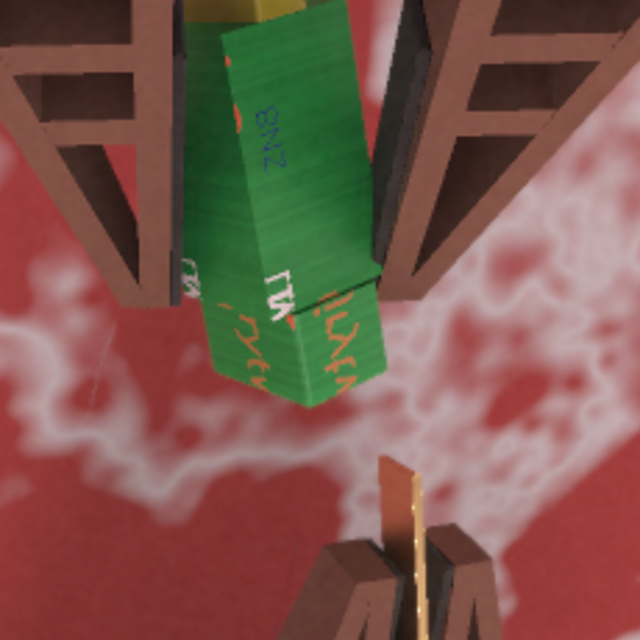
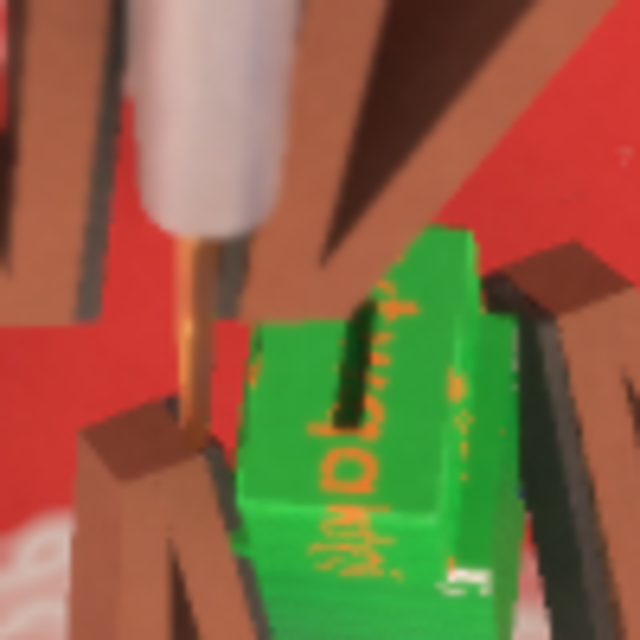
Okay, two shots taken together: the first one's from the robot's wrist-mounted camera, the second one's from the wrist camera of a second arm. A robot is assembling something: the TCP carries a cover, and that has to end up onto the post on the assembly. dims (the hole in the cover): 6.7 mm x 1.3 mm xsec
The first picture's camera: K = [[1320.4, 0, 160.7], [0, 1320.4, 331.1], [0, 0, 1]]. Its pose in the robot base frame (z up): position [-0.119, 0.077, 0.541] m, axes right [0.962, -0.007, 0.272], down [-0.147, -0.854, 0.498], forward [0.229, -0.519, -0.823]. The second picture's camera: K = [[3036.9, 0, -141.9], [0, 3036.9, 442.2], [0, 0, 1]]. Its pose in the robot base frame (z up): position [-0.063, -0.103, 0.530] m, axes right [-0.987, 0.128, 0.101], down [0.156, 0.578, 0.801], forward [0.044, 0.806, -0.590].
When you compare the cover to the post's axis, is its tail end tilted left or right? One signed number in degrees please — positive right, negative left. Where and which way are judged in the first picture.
-5.5

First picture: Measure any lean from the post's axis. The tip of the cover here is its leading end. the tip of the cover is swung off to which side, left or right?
right

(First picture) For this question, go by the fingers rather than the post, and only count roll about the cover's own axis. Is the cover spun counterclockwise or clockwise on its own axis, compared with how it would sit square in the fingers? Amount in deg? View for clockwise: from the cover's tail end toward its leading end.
Counterclockwise, 31.9°

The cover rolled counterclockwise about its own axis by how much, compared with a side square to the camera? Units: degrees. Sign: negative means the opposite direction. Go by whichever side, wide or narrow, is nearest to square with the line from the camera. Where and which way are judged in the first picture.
35.0

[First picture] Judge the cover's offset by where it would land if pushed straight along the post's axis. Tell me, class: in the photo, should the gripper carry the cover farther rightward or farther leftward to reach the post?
It should carry it farther rightward.

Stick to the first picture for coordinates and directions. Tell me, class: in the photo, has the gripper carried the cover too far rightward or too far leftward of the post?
It has carried it too far leftward.

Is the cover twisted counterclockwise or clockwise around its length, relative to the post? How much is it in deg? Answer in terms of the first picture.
Counterclockwise, 11.7°

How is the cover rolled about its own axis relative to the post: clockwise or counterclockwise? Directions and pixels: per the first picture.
Counterclockwise

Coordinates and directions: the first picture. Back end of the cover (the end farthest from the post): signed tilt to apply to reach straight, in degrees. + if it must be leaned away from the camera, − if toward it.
6.3°

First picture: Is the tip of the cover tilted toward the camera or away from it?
away
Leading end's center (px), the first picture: (298, 371)
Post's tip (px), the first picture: (399, 464)
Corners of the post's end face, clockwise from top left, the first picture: (377, 455), (386, 453), (421, 473), (412, 475)
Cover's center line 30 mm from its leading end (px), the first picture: (242, 47)
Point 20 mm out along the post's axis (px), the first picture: (390, 253)
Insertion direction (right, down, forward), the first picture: [0.09, 0.96, 0.25]
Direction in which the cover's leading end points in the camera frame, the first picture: [0.19, 0.92, 0.34]
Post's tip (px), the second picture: (191, 381)
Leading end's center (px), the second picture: (355, 363)
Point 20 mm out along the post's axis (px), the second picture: (186, 518)
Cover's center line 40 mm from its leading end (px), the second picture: (409, 623)
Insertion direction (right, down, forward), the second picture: [-0.09, -0.32, -0.94]
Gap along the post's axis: 9.5 mm
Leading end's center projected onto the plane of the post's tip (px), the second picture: (369, 288)
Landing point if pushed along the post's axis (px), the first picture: (304, 469)
